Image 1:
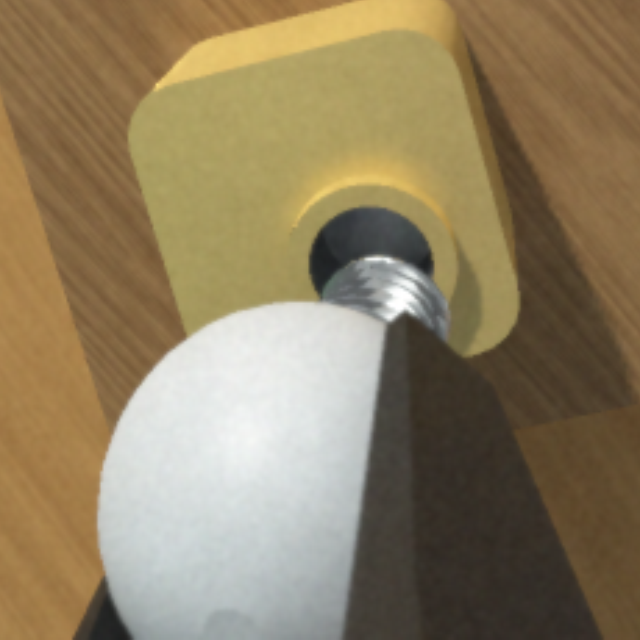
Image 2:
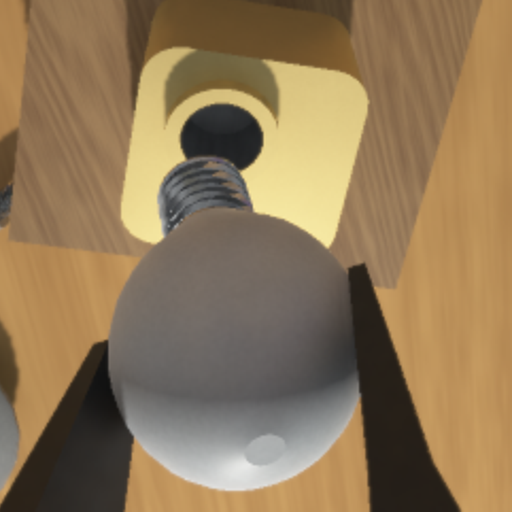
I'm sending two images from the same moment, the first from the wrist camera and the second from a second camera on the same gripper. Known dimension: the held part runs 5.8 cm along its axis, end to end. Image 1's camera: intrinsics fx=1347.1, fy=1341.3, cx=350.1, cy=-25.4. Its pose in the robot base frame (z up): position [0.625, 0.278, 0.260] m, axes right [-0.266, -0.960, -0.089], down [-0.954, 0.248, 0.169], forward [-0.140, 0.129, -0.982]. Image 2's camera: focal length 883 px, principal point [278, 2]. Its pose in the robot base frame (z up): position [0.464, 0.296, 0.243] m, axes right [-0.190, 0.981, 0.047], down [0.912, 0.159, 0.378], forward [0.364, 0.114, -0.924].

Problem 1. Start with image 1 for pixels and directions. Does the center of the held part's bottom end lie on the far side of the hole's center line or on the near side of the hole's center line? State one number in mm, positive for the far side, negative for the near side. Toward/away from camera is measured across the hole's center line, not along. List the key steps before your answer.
Image 1: leading end at [386, 315], hole at [371, 266]
Image 2: leading end at [201, 191], hole at [221, 140]
Let g be the gap along the axis, d the offset away from image 1's camera, and s the offset to the right in image 1
s ≈ 3.1 mm
In image 1 it looks 5.5 mm out along the axis: 0.38 g + 0.92 d - 0.02 s = 5.5
In image 2 it looks 9.6 mm out along the axis: 0.52 g - 0.72 d - 0.46 s = 9.6
Solving: g = 18.8 mm, d = -1.7 mm
So: -1.7
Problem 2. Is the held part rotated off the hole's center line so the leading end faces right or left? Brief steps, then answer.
Leading end at [386, 315]
50 mm back along its center line: [262, 575]
If it were straight, that would be at [351, 552]
The difference has a component of 84.5 px left
At about 11.28 px/mm, that's 84.5 / 11.28 = 7.5 mm
Its back end leans asin(7.5 / 50) = 9° that way, so its leading end points right
So: right
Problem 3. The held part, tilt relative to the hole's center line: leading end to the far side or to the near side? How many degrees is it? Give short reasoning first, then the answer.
Leading end at [386, 315]
50 mm back along its center line: [262, 575]
If it were straight, that would be at [351, 552]
The difference has a component of 45.5 px to the far side
At about 10.15 px/mm, that's 45.5 / 10.15 = 4.5 mm
Its back end leans asin(4.5 / 50) = 5° that way, so its leading end points to the near side
So: near side, 5°
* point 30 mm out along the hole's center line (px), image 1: [352, 363]
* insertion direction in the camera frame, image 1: [0.09, -0.17, 0.98]
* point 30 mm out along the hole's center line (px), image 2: [219, 228]
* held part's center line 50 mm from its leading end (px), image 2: [253, 401]
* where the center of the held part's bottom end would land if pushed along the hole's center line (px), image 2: [204, 138]
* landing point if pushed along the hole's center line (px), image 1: [395, 258]
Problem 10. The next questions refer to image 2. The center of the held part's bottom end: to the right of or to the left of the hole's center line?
left
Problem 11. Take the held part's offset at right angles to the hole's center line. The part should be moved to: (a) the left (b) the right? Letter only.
b
